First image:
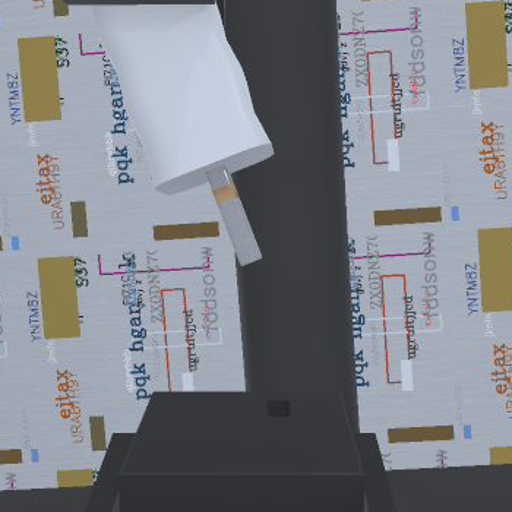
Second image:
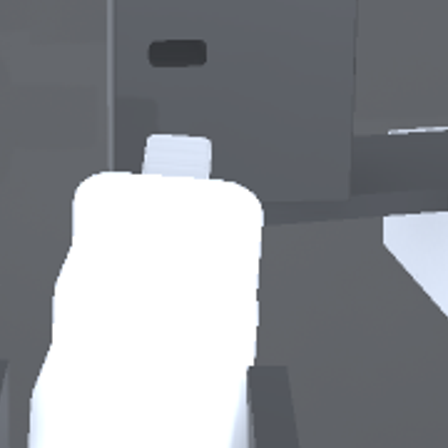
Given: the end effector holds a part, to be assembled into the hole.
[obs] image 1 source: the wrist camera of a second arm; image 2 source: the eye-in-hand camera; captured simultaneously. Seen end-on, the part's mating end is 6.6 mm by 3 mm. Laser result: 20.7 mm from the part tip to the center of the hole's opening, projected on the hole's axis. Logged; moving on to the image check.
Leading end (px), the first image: (251,262)
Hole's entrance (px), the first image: (278,408)
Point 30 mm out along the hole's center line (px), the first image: (279,197)
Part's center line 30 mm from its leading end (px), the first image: (177,68)
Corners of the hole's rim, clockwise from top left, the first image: (267,400), (289,400), (290,417), (267,417)
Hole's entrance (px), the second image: (177,53)
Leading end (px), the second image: (179,146)
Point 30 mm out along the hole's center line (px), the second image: (207,141)
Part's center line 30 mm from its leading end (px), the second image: (149,383)
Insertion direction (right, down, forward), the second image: [-0.07, -0.21, 0.98]
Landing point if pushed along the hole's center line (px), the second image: (162,85)
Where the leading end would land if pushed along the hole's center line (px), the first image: (252,404)
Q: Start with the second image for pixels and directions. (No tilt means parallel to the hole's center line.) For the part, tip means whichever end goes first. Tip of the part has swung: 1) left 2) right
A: 2
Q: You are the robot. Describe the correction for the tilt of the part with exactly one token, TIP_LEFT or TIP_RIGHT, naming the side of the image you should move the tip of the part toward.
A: TIP_LEFT
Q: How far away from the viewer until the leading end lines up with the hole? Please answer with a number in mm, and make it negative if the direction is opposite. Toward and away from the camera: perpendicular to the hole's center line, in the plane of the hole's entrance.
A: -3.1
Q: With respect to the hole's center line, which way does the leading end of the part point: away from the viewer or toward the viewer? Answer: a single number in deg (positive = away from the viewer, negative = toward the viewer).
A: -18
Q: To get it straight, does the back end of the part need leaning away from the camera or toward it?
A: Toward the camera
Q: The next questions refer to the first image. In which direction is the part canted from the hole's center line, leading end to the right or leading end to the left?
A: Right
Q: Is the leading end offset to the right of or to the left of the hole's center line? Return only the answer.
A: Left
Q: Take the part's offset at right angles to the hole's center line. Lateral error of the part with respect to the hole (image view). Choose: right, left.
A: Left
